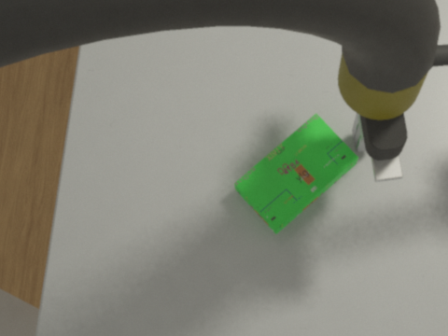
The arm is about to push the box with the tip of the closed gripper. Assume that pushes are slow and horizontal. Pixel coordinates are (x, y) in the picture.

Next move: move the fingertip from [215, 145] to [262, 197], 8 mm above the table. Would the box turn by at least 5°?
Yes
